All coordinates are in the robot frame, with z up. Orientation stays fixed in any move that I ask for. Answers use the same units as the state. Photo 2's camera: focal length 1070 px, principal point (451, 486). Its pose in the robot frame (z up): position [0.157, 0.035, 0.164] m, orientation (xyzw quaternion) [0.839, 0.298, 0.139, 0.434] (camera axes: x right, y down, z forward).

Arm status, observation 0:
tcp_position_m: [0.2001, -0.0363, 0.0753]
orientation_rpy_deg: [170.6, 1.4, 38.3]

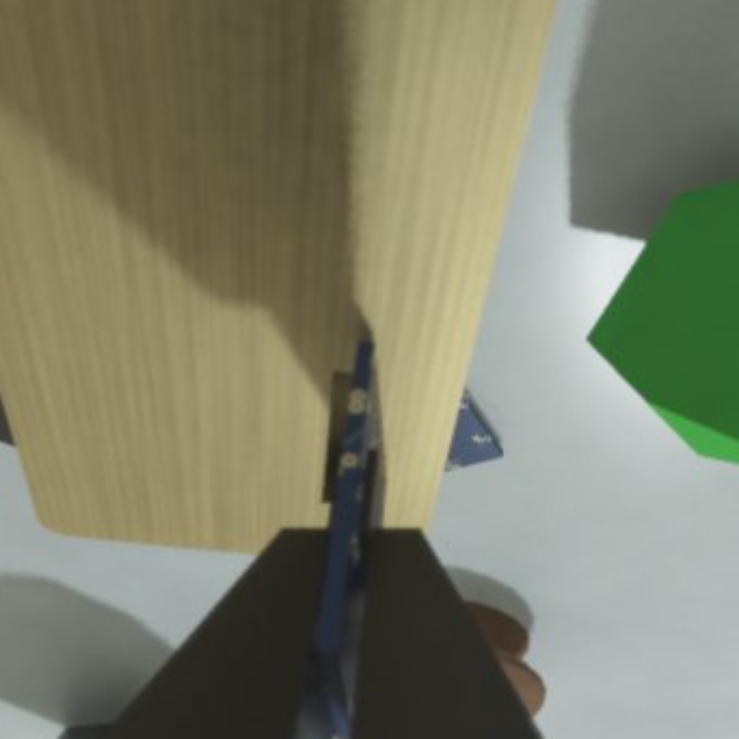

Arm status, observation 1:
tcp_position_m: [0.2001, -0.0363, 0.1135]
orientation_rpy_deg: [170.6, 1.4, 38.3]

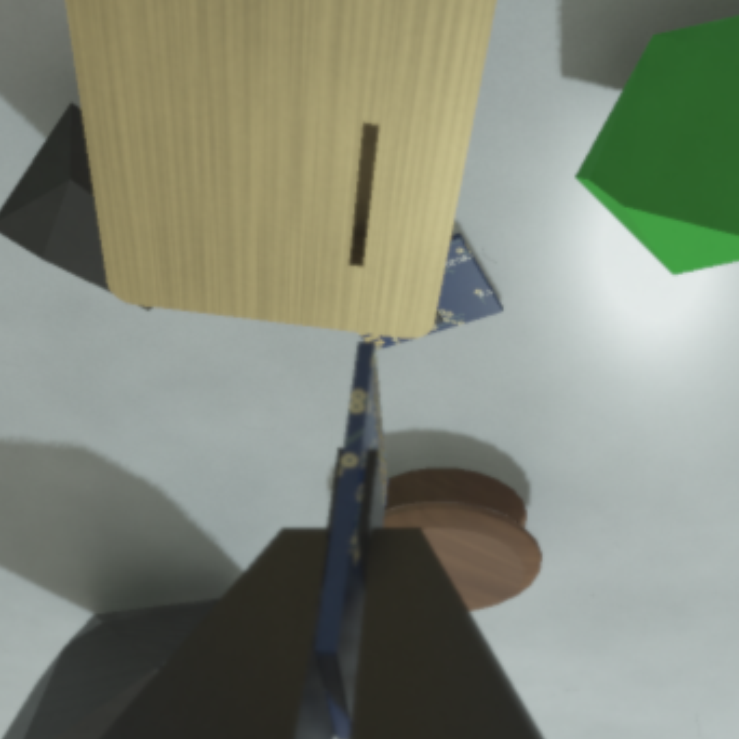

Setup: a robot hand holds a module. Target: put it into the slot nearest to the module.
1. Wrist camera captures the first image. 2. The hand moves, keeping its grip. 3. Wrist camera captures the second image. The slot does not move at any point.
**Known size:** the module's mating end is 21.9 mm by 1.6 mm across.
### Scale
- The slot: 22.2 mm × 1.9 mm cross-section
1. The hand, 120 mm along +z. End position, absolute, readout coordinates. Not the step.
[0.2001, -0.0363, 0.2335]
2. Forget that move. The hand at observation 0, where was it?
[0.2001, -0.0363, 0.0753]
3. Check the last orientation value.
[170.6, 1.4, 38.3]
